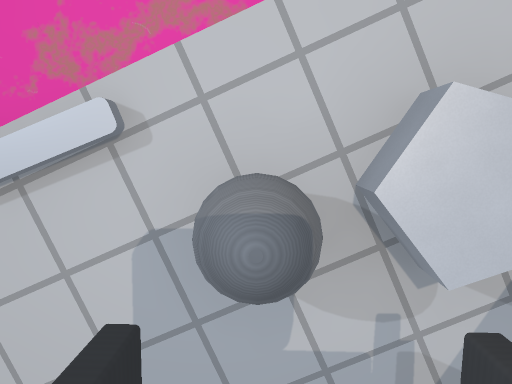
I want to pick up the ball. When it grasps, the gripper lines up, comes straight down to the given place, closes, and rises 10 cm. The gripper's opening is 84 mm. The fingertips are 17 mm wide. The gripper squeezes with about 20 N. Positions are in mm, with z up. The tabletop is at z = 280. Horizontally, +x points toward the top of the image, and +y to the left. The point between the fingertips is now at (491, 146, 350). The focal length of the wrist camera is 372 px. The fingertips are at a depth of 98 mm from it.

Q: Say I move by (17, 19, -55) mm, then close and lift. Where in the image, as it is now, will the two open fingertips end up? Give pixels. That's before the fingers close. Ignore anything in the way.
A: (139, 243) and (345, 247)

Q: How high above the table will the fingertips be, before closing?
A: 14 mm

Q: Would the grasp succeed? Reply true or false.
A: true
